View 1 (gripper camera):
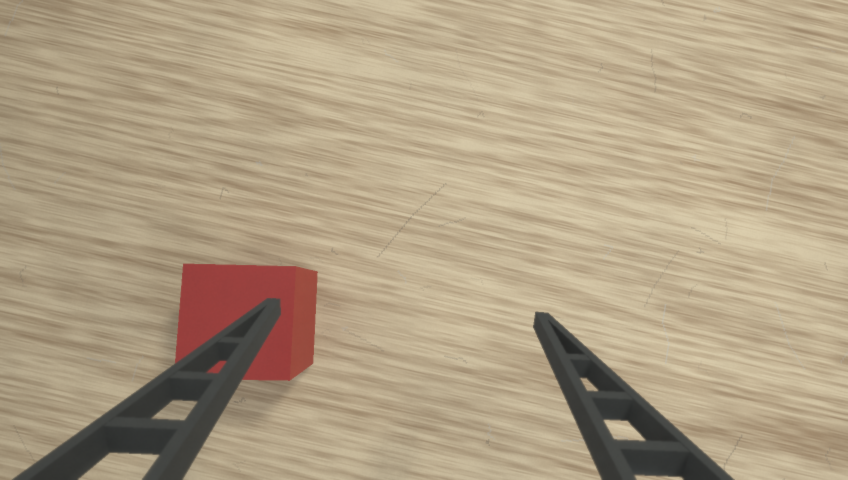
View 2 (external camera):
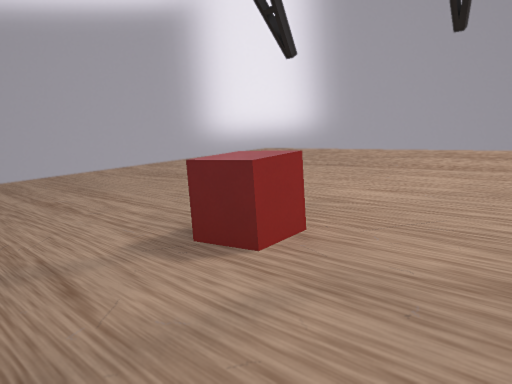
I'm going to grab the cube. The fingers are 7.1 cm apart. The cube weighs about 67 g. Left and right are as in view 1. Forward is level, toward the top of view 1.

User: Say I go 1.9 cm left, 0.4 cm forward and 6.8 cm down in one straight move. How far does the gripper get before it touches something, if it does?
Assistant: About 4.7 cm
